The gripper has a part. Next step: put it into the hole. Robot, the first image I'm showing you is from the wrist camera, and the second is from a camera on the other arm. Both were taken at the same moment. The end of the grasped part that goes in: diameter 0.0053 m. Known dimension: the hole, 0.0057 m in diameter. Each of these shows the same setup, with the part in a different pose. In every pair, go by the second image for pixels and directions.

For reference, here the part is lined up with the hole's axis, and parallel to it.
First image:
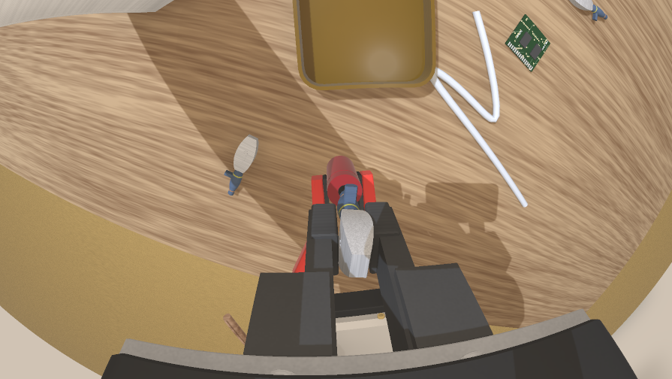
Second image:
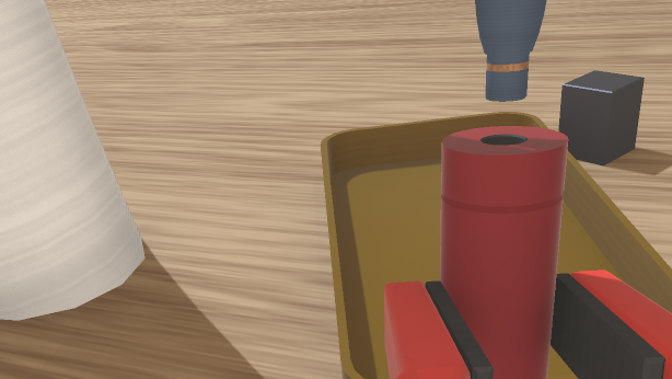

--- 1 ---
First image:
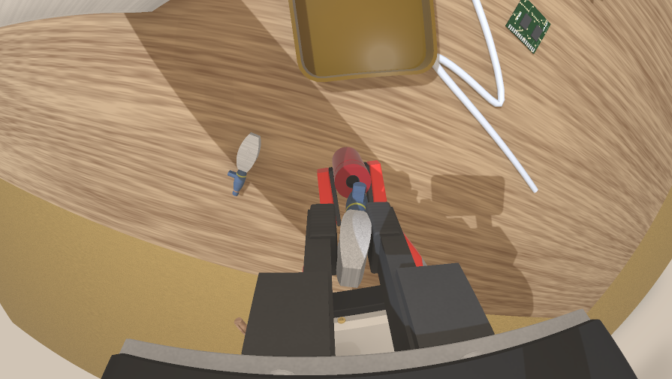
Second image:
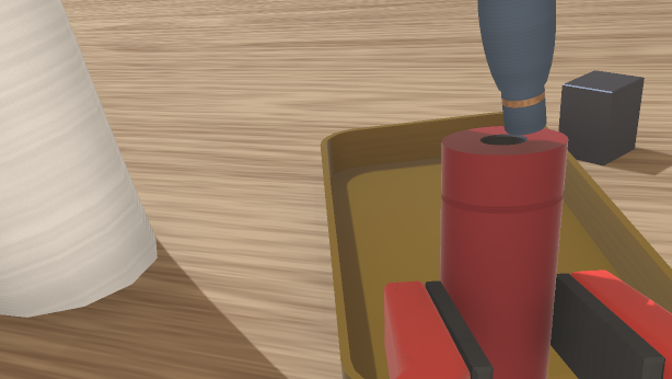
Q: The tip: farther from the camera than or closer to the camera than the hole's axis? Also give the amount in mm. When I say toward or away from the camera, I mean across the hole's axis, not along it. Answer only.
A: closer, 2.2 mm
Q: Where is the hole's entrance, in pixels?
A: (503, 139)
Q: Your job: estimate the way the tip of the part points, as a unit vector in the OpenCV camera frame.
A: [0.25, 0.81, 0.52]

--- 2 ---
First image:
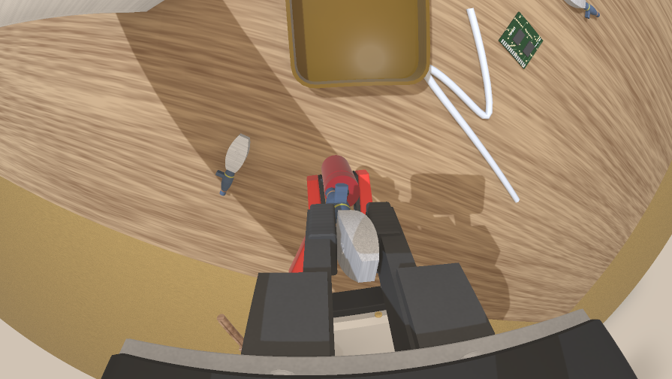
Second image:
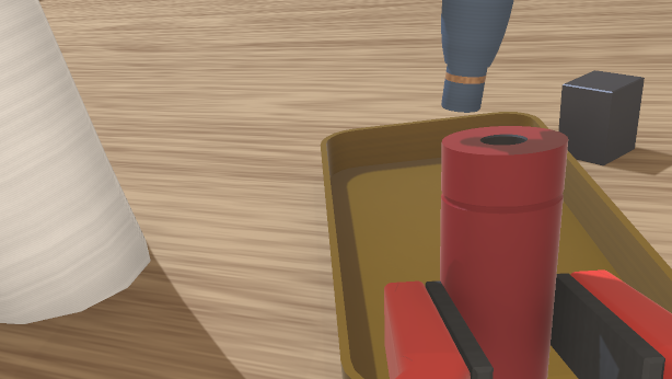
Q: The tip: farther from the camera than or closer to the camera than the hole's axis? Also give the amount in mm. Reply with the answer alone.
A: farther, 0.9 mm
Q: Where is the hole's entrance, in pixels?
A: (503, 139)
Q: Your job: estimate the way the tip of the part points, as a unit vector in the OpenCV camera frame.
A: [-0.03, 0.87, 0.49]

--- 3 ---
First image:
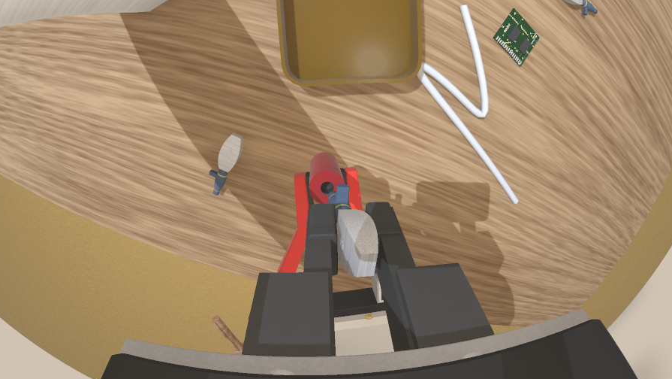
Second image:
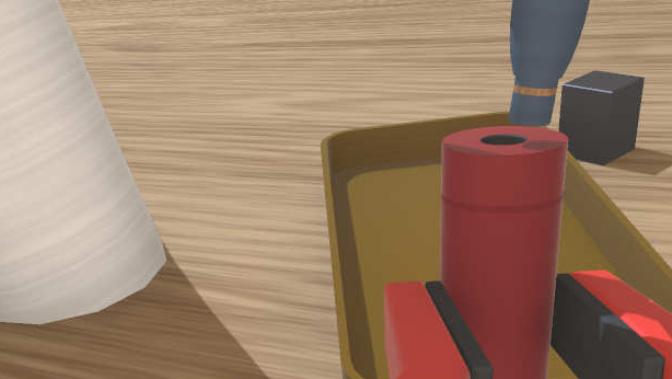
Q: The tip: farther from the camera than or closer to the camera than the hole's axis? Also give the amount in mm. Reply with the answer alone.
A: closer, 2.4 mm
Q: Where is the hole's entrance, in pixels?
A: (503, 139)
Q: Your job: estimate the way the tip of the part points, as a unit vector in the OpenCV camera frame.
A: [-0.02, 0.90, 0.44]

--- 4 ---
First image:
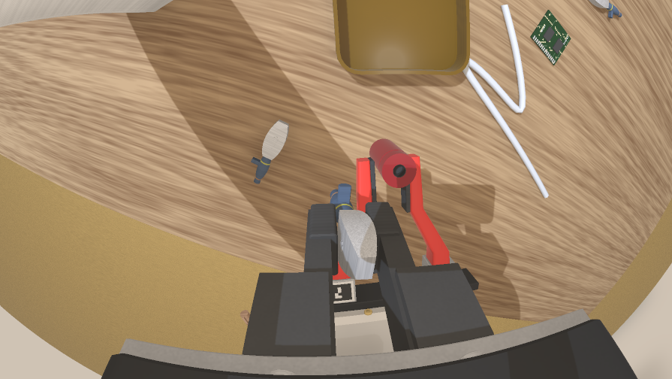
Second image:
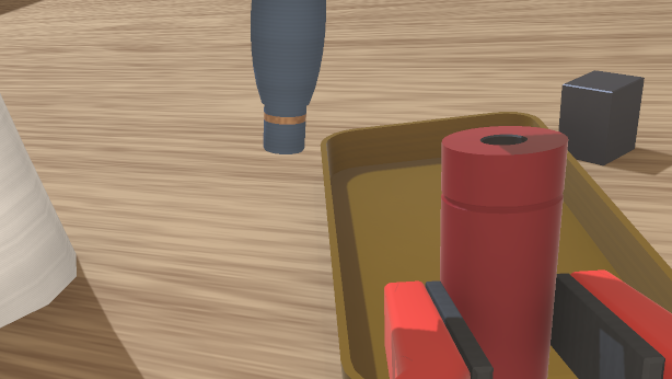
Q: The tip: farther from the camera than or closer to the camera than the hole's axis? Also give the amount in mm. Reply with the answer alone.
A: closer, 11.3 mm
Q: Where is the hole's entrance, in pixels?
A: (503, 139)
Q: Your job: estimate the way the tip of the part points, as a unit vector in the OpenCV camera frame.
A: [-0.02, 0.88, 0.47]
